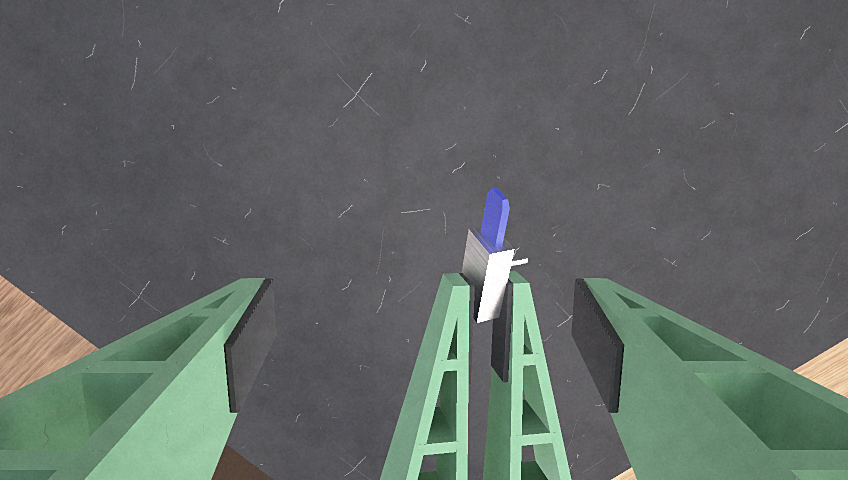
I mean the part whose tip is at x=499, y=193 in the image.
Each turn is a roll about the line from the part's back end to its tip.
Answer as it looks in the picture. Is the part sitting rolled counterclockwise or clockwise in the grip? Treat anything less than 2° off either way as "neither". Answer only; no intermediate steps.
counterclockwise

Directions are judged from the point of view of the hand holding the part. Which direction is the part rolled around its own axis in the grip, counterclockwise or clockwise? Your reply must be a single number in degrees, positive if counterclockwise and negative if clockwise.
-14

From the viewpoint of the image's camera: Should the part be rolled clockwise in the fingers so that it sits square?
yes

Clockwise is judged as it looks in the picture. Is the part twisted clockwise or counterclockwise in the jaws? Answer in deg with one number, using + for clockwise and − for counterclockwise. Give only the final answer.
-14
